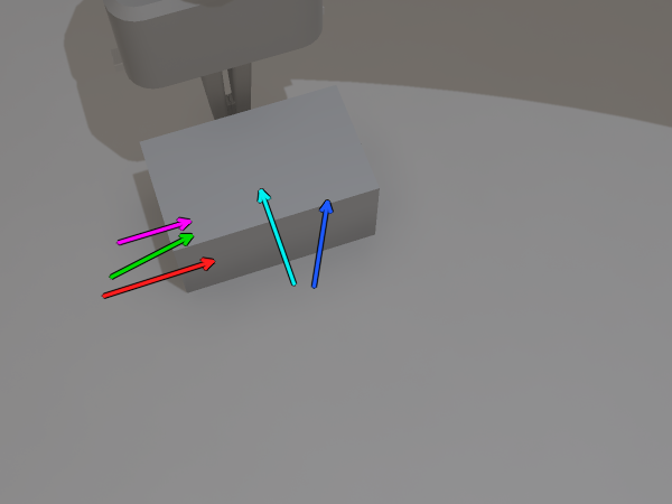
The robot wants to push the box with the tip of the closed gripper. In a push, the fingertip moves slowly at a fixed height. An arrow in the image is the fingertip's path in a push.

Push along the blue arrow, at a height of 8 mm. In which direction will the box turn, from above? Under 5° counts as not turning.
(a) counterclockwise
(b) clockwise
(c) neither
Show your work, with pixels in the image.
The push goes from (314, 286) to (327, 202).
In the image, it goes mostly up.
The center of mass is at (261, 189). Projected to the push's height, it's at (263, 206).
The push's line passes right of the center of mass.
Pushing up, right of the center of mass, turns it counterclockwise.
Answer: a
